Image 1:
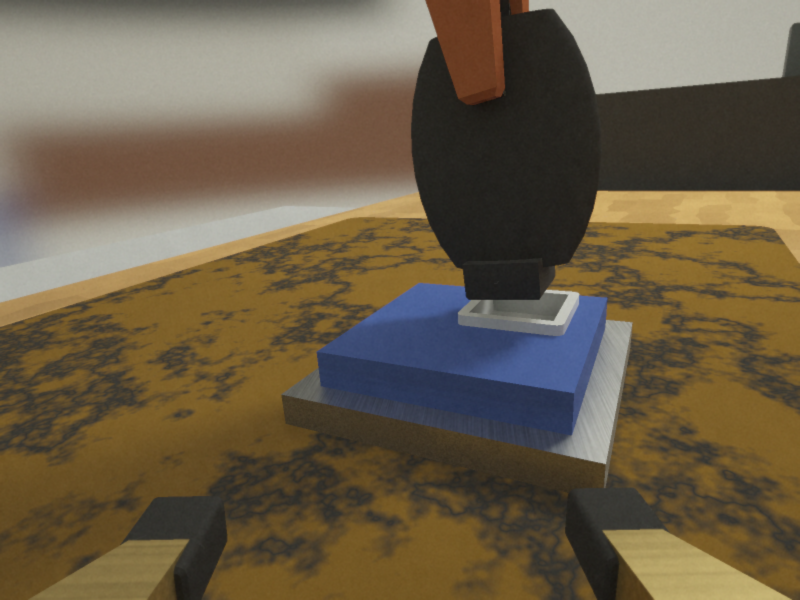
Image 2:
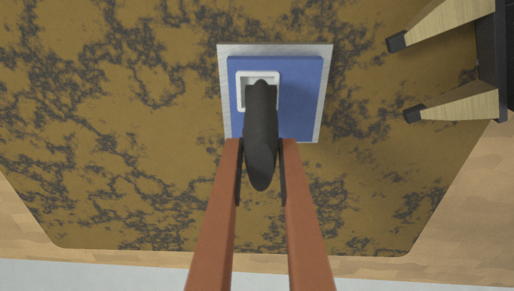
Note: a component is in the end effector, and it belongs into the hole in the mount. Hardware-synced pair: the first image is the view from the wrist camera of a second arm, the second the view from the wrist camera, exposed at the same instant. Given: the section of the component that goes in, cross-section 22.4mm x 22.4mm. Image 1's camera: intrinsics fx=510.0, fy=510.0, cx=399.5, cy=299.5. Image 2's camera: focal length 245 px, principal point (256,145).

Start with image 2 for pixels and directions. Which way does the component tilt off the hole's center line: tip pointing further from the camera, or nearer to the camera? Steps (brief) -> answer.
If it were straight, the component would be seen about 23° from end-on
It's seen about 28° from end-on
Its rear end leans 28 - 23 = 5° further from the camera, so its tip points nearer to the camera
Answer: Nearer
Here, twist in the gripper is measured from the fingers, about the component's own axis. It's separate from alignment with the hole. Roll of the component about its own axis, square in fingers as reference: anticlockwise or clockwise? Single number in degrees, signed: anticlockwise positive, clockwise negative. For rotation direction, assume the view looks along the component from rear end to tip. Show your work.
Across its tip, its midline runs from (246,98) to (275,98)
Square in the fingers, that would run from (246,98) to (275,98)
So it's rolled about 0°
Answer: 0
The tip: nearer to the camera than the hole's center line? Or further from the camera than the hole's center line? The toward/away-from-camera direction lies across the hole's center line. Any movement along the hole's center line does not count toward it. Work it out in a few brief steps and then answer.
Image 2: tip at (260,98), hole at (257,92)
Image 1: tip at (512,289), hole at (520,303)
Let g be the gap along the axis, d the offset away from image 2's camera, and s the offset to the right in image 2
s ≈ 2.7 mm
In image 2 it looks 3.6 mm out along the axis: 0.37 g + 0.93 d - 0.02 s = 3.6
In image 1 it looks 4.2 mm out along the axis: 0.95 g + 0.08 d - 0.31 s = 4.2
Solving: g = 5.1 mm, d = 1.9 mm
Answer: Further
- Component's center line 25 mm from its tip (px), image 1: (504,209)
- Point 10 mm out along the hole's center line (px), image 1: (520,272)
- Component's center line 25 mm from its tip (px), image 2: (260,116)
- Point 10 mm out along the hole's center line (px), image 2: (257,98)
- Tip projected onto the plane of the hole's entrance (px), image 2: (261,95)
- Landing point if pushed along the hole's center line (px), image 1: (512,305)
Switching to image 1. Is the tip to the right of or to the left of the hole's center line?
Left
